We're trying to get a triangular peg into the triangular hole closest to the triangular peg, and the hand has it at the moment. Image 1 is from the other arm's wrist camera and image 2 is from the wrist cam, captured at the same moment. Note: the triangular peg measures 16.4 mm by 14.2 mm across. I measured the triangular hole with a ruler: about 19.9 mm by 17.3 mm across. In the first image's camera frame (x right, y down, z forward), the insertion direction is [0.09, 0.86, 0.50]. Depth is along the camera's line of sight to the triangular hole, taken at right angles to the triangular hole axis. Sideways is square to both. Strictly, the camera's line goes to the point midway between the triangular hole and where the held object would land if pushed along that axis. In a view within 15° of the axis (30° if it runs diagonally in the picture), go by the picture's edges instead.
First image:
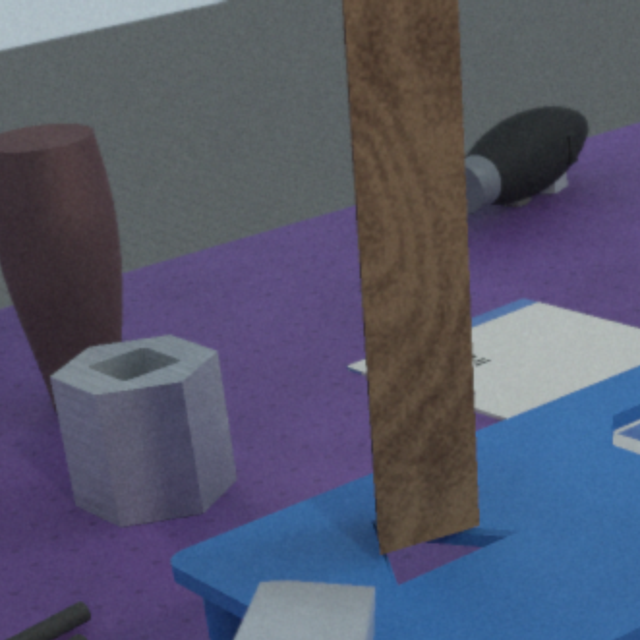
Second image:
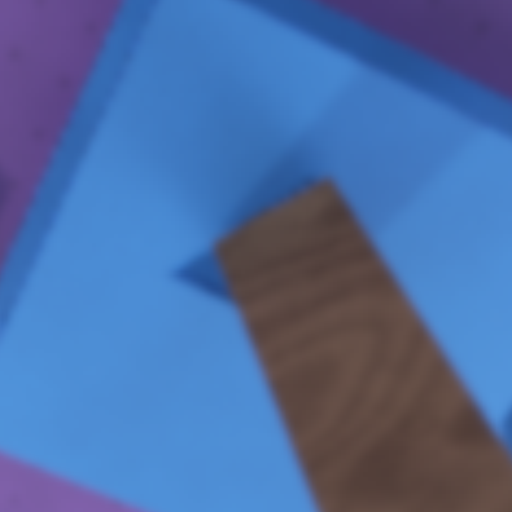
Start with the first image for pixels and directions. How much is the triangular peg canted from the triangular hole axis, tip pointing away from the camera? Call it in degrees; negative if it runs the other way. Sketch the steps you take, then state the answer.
Tip at (411, 530)
50 mm back along its center line: (390, 165)
If it were straight, that would be at (373, 171)
The difference has a component of 5.3 px further from the camera
At about 2.03 px/mm, that's 5.3 / 2.03 = 2.6 mm
Its rear end leans asin(2.6 / 50) = 3° that way, so its tip points nearer to the camera
Final answer: -3
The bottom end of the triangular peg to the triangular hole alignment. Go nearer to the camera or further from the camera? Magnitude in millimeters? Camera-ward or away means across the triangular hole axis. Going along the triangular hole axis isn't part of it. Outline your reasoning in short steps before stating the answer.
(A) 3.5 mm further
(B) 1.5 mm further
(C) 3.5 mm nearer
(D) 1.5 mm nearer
The first image: tip at (411, 530), triangular hole at (428, 545)
The second image: tip at (284, 241), triangular hole at (264, 265)
Let g be the gap along the axis, d the offset away from the first image's camera, and s the offset to the right in the first image
s ≈ -2.1 mm
In the first image it looks 2.3 mm out along the axis: 0.9 g + 0.43 d = 2.3
In the second image it looks 3.2 mm across the axis (right is positive): 0.99 d + 0.13 s = 3.2
Solving: g = 0.9 mm, d = 3.5 mm
Final answer: C
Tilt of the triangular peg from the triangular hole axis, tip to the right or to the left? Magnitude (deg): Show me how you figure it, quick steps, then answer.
Tip at (411, 530)
50 mm back along its center line: (390, 165)
If it were straight, that would be at (373, 171)
The difference has a component of 17.7 px to the right
At about 7.87 px/mm, that's 17.7 / 7.87 = 2.2 mm
Its rear end leans asin(2.2 / 50) = 3° that way, so its tip points to the left
Final answer: 3° left
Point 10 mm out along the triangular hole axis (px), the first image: (421, 478)
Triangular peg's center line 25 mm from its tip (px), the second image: (326, 322)
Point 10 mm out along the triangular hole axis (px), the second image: (273, 295)
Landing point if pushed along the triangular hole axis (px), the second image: (283, 238)
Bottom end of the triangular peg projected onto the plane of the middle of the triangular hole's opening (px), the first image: (412, 536)
